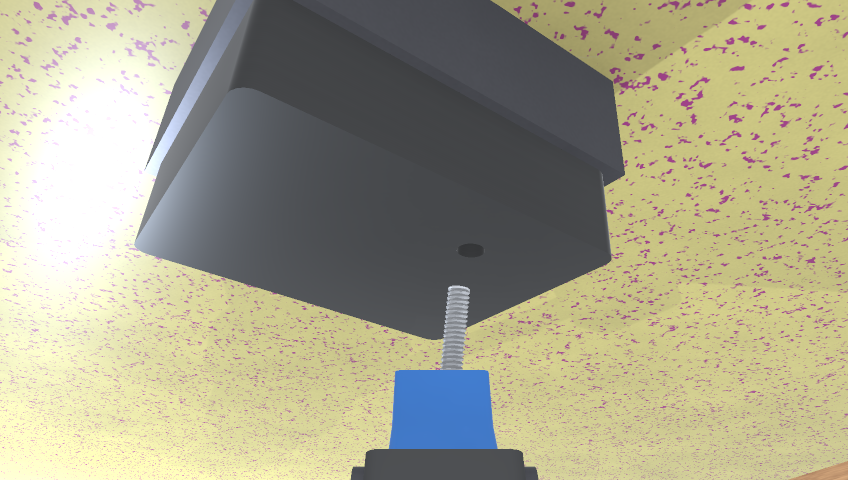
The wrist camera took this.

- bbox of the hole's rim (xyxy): [456, 243, 485, 257]
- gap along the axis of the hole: 10 mm
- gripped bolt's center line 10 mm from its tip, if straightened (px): [457, 342]
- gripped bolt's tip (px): [459, 288]
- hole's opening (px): [470, 250]
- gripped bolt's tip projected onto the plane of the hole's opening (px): [460, 237]
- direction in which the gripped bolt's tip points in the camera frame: [0.11, -0.94, 0.34]
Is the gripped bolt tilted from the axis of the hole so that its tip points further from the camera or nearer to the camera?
nearer
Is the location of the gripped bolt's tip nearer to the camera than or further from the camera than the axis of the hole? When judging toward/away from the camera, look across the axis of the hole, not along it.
nearer
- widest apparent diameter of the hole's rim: 28 px
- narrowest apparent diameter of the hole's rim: 14 px
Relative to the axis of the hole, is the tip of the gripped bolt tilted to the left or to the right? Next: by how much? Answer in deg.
right, 3.9°
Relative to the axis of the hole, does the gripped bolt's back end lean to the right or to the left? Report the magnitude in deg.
left, 3.9°
